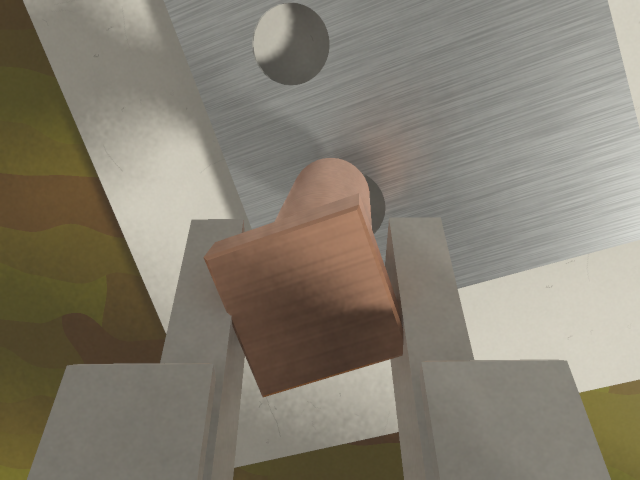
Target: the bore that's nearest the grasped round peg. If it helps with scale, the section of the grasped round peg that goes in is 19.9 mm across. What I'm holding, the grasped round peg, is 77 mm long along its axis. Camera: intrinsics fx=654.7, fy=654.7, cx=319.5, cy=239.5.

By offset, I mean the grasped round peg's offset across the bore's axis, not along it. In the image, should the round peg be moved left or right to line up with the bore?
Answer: Right

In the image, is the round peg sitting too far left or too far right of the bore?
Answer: Left

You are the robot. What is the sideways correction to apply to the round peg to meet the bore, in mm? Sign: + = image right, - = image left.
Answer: +2.1 mm

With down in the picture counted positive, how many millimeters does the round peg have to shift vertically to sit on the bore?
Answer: 6.8 mm

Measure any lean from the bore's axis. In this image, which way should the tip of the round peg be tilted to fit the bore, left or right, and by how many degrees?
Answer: Right, 7 degrees

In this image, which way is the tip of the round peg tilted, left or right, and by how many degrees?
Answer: Left, 7 degrees
